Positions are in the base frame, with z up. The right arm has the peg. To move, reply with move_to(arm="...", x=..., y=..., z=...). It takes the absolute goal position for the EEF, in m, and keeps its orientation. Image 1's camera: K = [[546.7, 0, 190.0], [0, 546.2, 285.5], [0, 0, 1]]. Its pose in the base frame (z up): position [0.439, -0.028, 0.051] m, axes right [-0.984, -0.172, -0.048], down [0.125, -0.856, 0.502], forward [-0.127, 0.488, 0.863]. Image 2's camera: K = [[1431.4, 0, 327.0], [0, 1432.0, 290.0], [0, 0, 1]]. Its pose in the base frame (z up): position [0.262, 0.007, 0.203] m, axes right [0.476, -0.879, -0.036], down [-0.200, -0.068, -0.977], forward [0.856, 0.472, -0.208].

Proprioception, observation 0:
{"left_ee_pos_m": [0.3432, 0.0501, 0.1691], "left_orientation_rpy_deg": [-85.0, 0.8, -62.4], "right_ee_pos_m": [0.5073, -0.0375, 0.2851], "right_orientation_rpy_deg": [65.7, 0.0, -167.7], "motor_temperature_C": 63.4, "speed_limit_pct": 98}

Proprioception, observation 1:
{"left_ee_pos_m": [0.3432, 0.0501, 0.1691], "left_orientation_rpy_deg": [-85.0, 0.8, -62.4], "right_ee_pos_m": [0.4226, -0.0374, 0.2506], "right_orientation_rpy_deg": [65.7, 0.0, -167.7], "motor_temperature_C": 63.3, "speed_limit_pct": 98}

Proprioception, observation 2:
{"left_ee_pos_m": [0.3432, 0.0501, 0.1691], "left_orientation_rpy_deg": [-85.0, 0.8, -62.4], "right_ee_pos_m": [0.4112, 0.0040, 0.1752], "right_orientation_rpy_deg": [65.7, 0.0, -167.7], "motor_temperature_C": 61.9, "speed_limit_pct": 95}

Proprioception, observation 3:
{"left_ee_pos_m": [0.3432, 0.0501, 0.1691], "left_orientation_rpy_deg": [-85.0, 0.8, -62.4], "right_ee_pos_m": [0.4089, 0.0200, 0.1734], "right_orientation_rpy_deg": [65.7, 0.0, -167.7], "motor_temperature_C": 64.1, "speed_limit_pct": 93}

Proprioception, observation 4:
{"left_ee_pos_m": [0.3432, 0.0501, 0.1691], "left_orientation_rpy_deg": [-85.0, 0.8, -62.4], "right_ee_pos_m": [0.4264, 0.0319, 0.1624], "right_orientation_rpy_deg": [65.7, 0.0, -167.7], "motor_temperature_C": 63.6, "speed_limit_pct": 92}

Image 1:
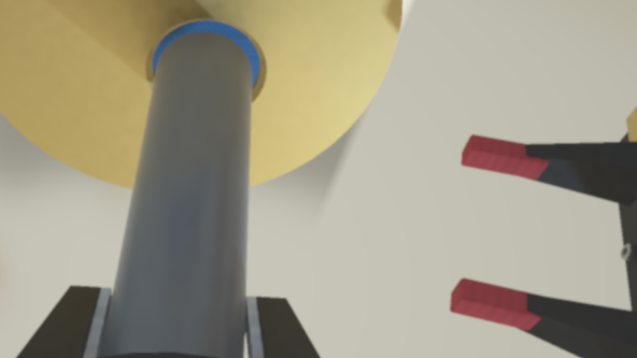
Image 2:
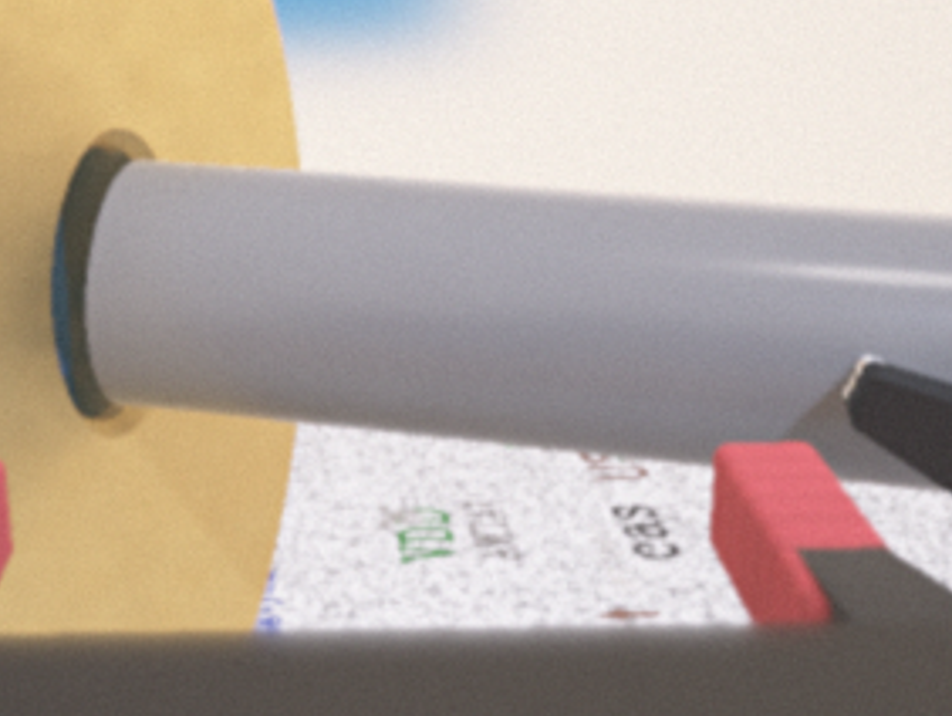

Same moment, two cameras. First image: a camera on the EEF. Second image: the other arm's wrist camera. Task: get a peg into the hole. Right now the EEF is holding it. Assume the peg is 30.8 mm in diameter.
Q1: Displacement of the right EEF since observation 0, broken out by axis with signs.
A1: [-0.0809, 0.0694, -0.1227]
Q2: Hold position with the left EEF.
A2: move_to(arm="left", x=0.3432, y=0.0501, z=0.1691)
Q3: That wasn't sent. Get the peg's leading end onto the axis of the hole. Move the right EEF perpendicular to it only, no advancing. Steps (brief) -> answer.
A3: Now at [0.4264, 0.0319, 0.1624]
Move by [-0.0005, -0.0001, 0.0000]
x: 0.4264 - 0.0005 = 0.4259
y: 0.0319 - 0.0001 = 0.0318
z: 0.1624 + 0.0000 = 0.1624
Answer: move_to(arm="right", x=0.4259, y=0.0318, z=0.1624)
